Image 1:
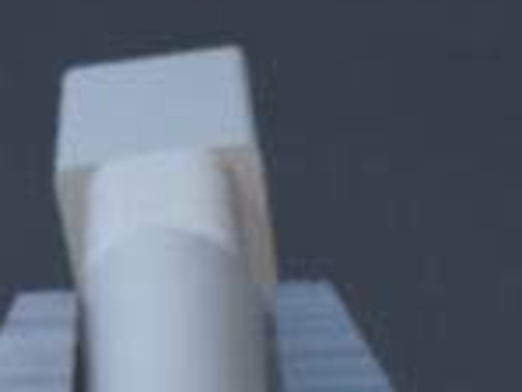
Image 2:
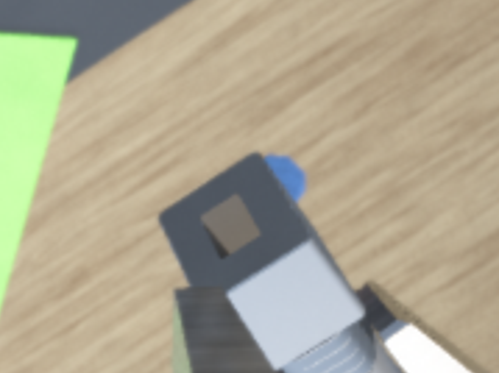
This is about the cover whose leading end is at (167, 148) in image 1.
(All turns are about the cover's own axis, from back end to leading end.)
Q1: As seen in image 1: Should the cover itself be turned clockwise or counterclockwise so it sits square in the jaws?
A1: clockwise

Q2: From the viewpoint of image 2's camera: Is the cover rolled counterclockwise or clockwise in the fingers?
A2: clockwise

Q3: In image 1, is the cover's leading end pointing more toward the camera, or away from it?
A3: away

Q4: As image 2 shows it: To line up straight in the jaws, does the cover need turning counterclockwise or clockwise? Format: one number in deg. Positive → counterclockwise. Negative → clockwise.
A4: +6.1
